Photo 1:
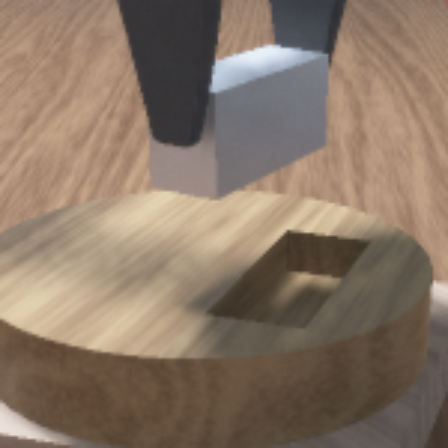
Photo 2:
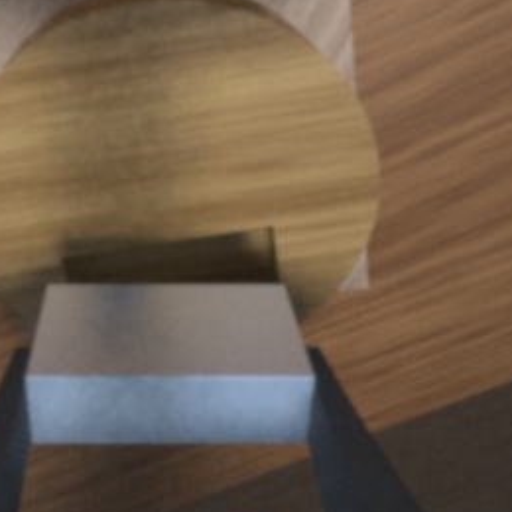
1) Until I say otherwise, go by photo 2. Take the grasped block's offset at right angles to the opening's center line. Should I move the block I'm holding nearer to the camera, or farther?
I should move it farther.
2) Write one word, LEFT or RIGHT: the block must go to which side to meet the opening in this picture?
RIGHT
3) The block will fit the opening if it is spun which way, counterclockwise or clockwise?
counterclockwise
